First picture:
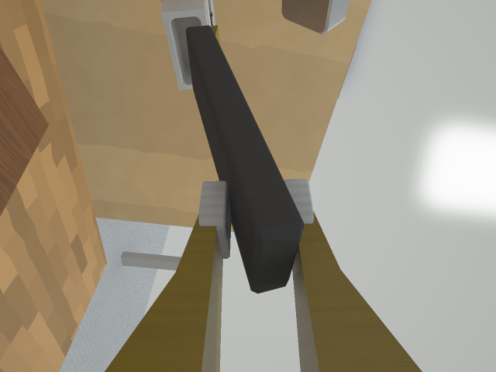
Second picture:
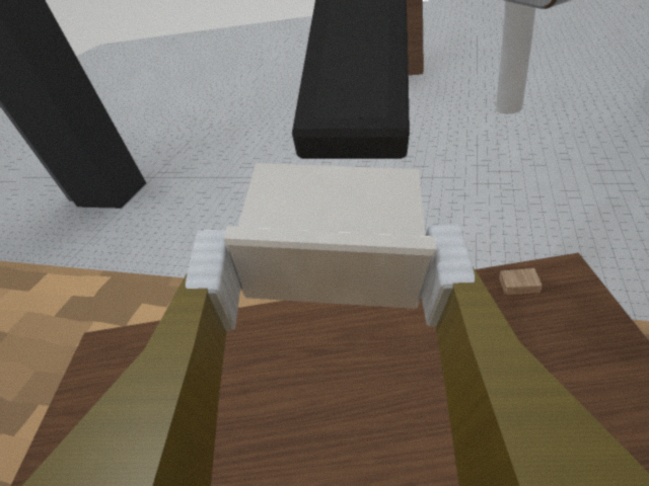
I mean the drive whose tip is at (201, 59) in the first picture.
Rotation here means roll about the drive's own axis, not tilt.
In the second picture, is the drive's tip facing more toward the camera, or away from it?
toward
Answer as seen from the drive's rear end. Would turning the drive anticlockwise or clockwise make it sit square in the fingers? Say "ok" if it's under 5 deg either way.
ok
